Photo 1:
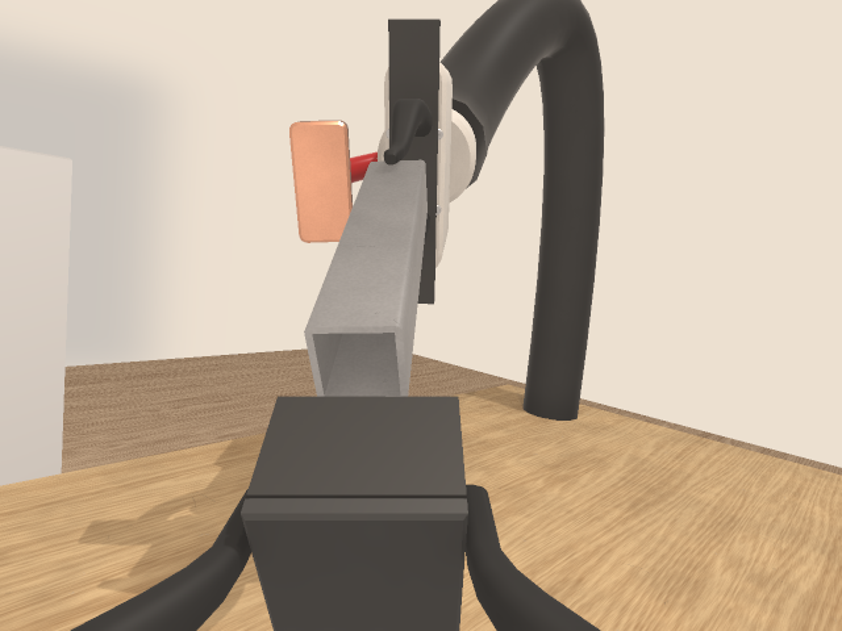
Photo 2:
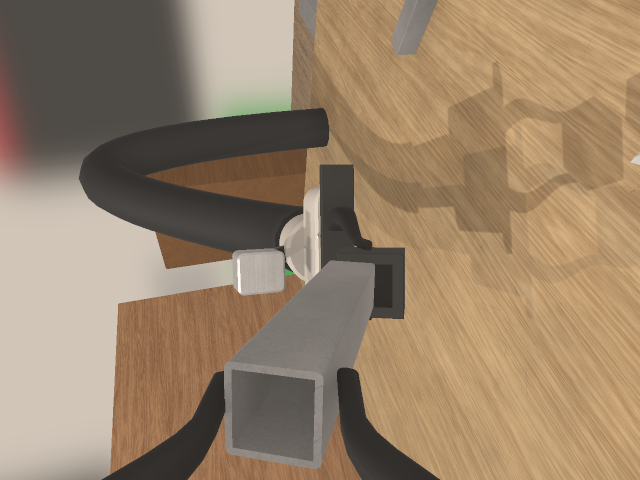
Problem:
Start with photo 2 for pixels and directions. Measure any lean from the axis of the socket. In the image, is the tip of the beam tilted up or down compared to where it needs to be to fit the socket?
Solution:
up
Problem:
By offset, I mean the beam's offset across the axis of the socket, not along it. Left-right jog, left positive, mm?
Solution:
-6.4 mm
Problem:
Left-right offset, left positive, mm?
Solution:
6.4 mm
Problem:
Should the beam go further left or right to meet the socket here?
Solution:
right
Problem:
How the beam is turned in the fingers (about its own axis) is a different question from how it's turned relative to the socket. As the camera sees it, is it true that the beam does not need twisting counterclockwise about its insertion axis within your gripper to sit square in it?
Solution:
No
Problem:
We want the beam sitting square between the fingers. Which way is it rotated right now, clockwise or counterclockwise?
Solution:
Right now it's rotated clockwise, by 3°.
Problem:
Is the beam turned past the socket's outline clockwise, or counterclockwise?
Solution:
clockwise
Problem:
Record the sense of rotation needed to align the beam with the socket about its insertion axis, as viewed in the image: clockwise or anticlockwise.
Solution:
anticlockwise
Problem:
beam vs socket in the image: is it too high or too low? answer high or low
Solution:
high
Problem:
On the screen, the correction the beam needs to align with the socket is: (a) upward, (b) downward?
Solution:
(b) downward
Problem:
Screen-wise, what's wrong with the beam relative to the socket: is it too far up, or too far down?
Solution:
It's too far up on the screen.
